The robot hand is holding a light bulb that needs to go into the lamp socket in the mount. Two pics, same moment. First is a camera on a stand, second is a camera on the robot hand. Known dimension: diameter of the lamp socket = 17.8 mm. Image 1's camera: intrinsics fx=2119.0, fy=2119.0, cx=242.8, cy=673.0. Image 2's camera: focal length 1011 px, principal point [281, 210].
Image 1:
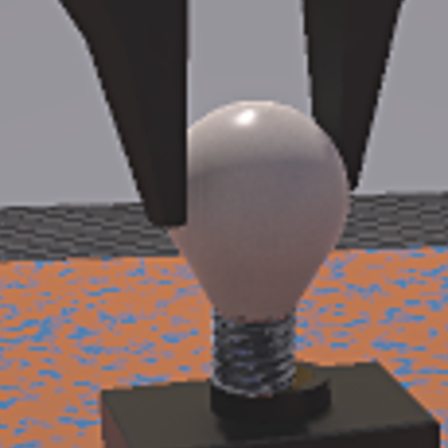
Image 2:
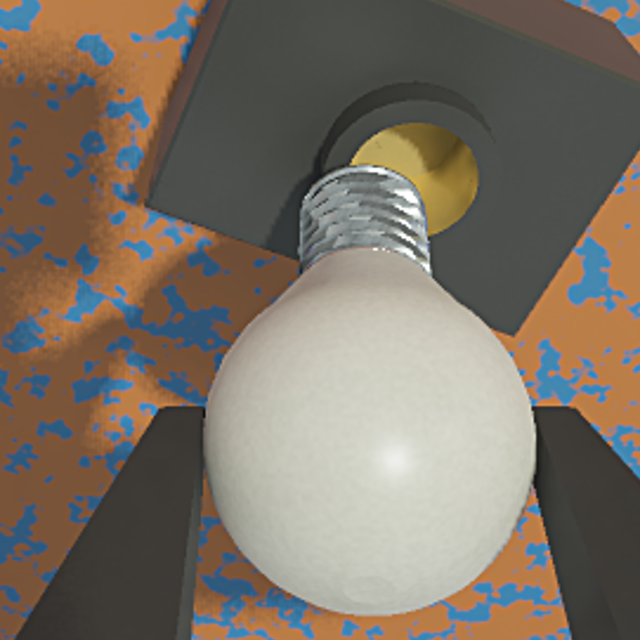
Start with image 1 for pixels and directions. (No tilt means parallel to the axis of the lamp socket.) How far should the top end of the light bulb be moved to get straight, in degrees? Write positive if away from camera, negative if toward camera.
+10°
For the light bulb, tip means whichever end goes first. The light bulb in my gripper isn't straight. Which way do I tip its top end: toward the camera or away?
Away from the camera.
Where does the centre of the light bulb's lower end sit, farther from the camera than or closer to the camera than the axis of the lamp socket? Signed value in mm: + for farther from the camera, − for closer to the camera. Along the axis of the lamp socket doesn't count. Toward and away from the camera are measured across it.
-7
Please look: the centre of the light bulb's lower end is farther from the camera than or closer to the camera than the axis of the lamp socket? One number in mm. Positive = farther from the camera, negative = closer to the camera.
-7
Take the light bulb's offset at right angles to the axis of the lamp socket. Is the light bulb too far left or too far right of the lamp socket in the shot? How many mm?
Left, 3 mm
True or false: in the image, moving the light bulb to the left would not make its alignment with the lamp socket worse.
False
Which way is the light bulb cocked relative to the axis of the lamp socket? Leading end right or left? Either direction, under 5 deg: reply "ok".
ok
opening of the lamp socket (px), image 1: [269, 376]
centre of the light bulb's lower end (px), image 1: [252, 379]
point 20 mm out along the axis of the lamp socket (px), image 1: [265, 278]
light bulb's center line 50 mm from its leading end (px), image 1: [256, 134]
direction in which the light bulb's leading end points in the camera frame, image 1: [-0.01, 0.82, 0.57]
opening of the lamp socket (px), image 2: [412, 182]
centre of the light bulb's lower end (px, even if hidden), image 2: [363, 210]
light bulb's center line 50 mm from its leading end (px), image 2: [368, 540]
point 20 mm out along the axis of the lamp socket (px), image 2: [431, 264]
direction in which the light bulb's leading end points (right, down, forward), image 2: [0.05, -0.64, 0.76]
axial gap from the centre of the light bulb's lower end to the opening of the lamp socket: 2 mm
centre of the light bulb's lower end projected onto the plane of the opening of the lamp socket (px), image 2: [362, 204]
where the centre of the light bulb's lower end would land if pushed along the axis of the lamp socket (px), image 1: [252, 387]
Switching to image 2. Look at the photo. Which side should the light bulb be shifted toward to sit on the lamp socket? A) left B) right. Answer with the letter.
B
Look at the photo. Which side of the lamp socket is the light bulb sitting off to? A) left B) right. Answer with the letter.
A
